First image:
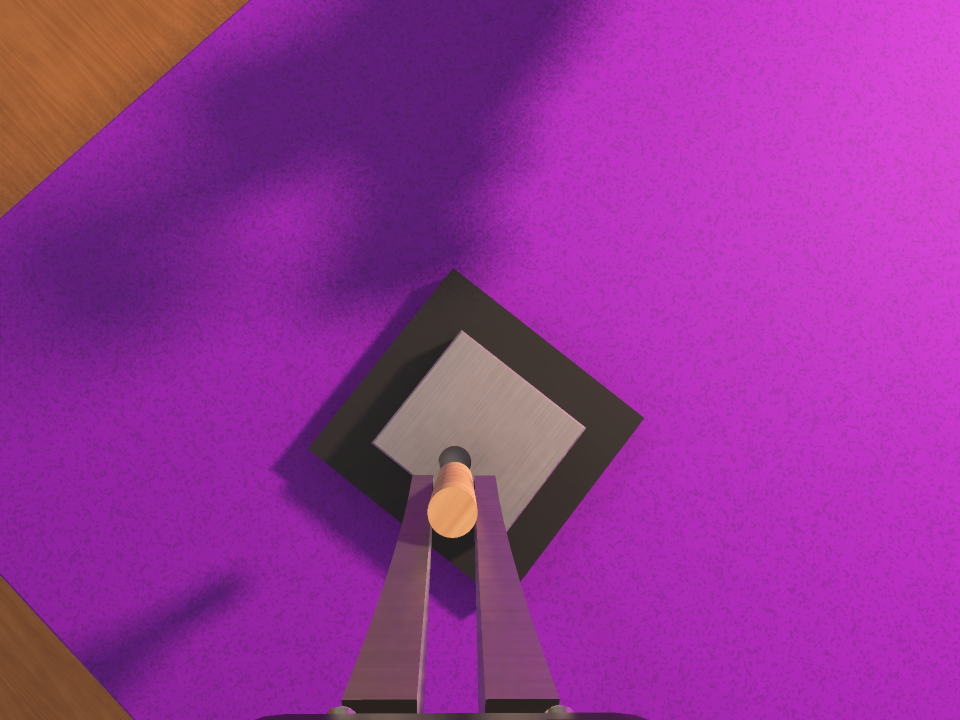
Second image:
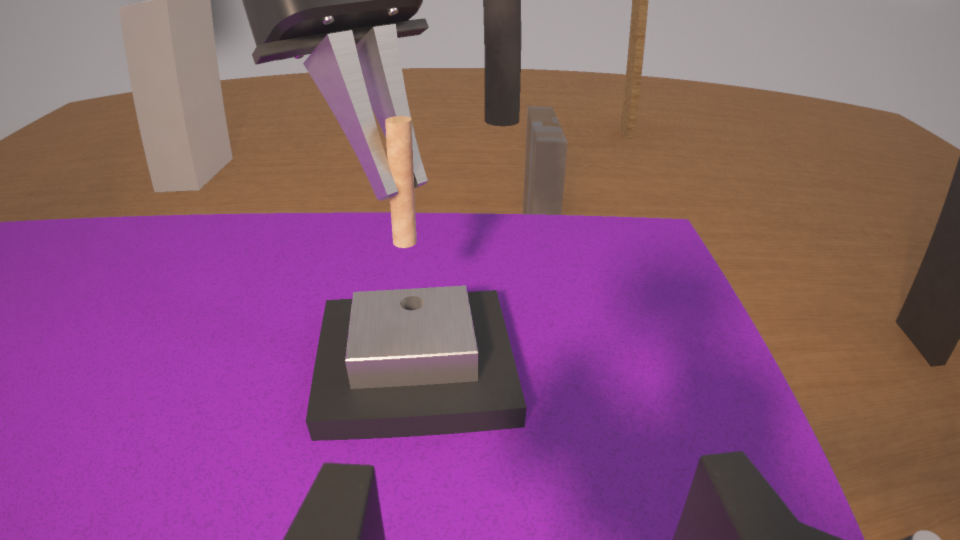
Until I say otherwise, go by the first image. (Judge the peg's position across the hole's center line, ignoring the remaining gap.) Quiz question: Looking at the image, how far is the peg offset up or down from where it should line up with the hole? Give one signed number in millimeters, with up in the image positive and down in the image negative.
-2 mm

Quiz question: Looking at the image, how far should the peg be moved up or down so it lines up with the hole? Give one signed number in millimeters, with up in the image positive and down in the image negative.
+2 mm
